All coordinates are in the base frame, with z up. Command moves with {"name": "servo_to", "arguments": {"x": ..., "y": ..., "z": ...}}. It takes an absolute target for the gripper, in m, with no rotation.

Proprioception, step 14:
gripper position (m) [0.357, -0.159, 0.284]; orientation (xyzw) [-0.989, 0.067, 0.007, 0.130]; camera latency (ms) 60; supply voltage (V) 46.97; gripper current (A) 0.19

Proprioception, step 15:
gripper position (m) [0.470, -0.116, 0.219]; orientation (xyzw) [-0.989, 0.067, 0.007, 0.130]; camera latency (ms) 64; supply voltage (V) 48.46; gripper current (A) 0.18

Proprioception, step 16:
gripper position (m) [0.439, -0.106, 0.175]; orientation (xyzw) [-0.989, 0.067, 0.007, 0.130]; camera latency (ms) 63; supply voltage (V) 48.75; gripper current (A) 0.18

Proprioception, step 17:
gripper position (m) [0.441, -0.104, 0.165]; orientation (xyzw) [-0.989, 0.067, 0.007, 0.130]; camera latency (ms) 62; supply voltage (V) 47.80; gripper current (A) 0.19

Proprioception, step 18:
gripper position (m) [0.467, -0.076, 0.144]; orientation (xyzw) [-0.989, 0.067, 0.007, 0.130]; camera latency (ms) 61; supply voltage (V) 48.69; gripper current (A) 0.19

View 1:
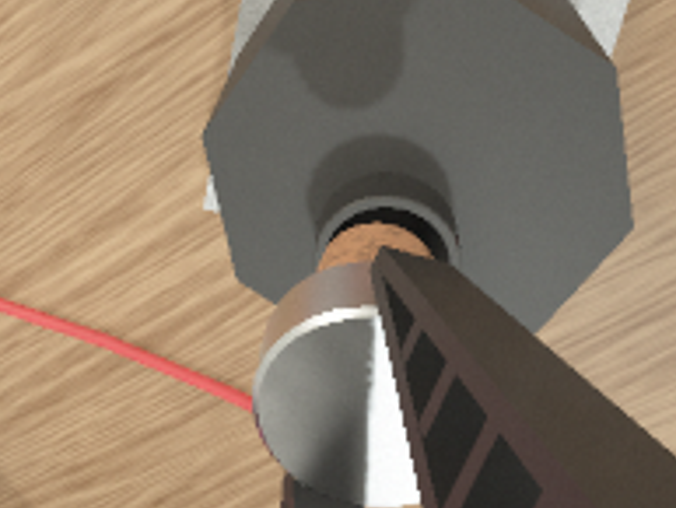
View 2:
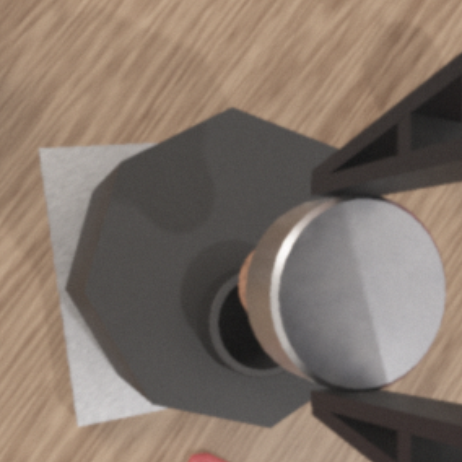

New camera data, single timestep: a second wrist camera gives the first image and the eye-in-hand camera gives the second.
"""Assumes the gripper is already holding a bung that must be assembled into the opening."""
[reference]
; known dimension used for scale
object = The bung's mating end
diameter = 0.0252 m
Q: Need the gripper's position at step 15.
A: [0.470, -0.116, 0.219]

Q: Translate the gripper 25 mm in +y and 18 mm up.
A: {"name": "servo_to", "arguments": {"x": 0.467, "y": -0.051, "z": 0.162}}
